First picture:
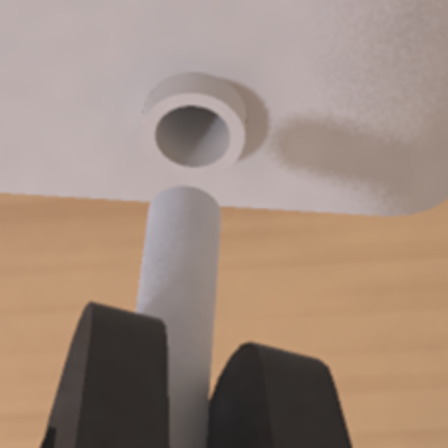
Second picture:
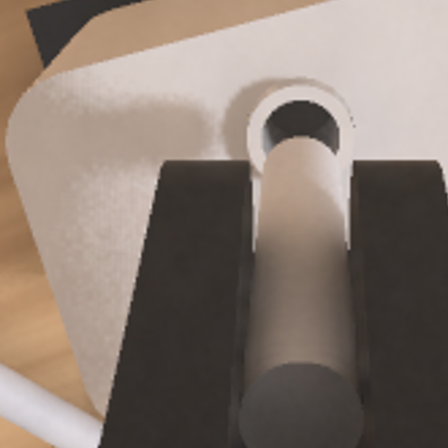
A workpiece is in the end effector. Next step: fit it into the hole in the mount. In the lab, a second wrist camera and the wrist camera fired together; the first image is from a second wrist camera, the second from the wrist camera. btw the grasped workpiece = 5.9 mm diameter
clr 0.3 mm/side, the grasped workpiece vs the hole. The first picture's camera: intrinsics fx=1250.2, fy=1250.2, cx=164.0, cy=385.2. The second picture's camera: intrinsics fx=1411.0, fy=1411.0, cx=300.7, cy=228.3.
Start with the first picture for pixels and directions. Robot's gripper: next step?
It's lined up and straight, so slide it straight in.
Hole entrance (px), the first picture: (192, 137)
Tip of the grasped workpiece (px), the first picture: (184, 214)
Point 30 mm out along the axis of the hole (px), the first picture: (165, 396)
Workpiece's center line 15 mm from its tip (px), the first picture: (171, 348)
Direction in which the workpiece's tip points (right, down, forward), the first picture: [0.07, -0.74, 0.67]
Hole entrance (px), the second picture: (300, 138)
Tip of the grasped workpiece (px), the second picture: (301, 174)
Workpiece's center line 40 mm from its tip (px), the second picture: (301, 394)
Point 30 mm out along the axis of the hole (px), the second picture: (302, 252)
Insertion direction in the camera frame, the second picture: [0.00, -0.30, 0.95]
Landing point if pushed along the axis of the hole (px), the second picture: (300, 141)
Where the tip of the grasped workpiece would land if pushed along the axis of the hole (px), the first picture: (193, 135)
